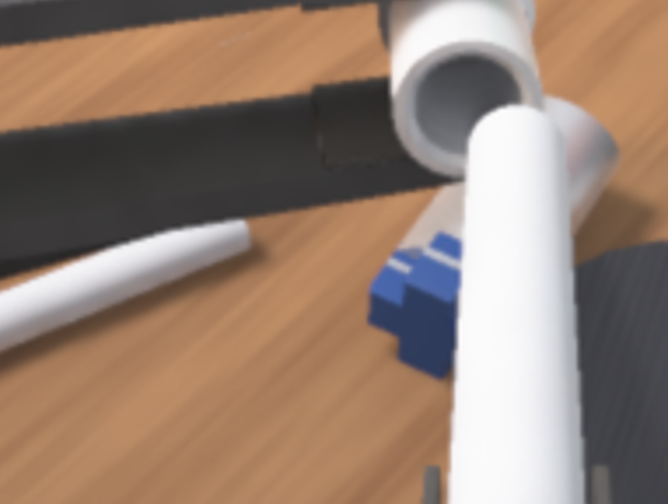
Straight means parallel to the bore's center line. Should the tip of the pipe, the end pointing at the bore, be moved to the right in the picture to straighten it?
No
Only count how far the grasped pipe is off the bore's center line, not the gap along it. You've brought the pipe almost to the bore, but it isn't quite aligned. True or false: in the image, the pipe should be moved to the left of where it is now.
True
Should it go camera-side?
Yes.
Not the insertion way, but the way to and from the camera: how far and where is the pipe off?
1.3 mm too far from the camera
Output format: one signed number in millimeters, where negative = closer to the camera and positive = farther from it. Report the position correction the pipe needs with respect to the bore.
-1.3
